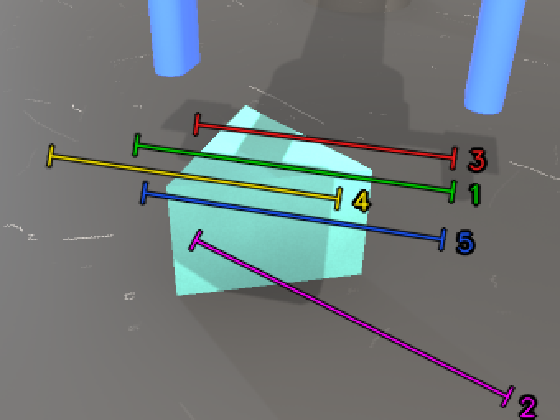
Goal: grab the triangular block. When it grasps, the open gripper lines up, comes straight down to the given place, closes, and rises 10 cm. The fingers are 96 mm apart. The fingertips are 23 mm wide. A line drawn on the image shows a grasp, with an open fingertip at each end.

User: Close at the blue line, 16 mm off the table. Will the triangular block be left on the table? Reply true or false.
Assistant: false
